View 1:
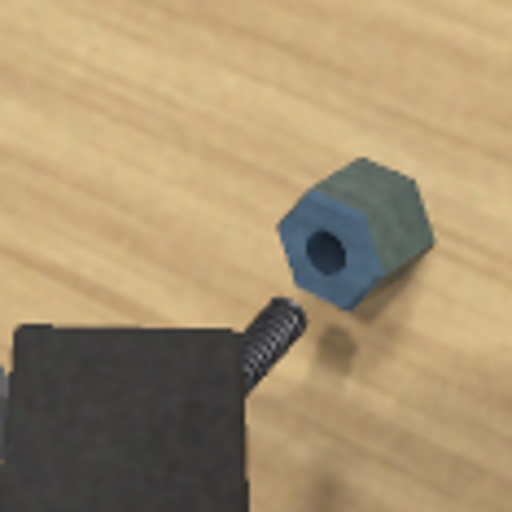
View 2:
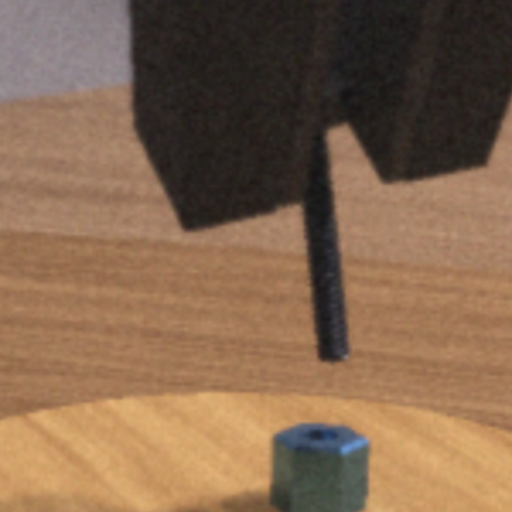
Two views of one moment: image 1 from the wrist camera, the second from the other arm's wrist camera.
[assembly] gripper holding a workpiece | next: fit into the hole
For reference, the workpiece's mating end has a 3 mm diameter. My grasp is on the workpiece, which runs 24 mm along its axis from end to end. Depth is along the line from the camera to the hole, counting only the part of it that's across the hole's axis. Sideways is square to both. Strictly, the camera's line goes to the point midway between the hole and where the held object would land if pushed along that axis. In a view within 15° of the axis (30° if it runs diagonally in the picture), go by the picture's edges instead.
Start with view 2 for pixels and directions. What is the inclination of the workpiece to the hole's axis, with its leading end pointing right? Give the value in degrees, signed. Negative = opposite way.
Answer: +7

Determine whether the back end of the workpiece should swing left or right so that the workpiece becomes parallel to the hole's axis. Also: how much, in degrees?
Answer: 7 deg right

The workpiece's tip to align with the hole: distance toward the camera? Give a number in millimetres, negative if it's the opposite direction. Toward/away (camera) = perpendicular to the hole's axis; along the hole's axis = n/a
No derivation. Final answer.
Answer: -2

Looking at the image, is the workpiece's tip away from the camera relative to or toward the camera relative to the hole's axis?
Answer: toward

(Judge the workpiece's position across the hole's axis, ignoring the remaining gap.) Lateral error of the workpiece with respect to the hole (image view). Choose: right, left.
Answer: Right

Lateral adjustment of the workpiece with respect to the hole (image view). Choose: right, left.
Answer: Left

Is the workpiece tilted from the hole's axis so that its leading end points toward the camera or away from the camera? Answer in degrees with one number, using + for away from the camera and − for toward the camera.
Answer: +9

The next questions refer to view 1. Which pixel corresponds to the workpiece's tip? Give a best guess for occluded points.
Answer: (288, 314)

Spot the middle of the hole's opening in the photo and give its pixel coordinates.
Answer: (326, 253)

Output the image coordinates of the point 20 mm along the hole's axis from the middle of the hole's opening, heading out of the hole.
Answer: (140, 373)

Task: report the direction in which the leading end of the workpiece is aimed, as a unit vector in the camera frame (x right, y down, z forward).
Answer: [0.54, -0.40, 0.74]

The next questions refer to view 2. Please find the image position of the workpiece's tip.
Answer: (333, 356)

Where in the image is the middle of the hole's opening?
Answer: (320, 435)

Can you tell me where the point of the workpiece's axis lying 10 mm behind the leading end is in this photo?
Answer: (322, 247)

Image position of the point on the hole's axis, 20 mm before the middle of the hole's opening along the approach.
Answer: (325, 212)

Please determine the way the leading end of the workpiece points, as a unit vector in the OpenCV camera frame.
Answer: [0.15, 0.85, 0.51]

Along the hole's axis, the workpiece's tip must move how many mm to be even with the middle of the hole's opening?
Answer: 8 mm

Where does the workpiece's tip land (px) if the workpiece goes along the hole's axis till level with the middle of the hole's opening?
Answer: (331, 443)

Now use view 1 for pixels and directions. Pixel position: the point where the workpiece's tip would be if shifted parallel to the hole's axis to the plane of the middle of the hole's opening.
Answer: (356, 269)

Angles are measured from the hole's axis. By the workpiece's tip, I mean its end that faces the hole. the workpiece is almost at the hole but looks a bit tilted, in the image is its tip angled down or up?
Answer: its tip is angled up.

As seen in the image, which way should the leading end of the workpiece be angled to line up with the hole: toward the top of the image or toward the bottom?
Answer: bottom
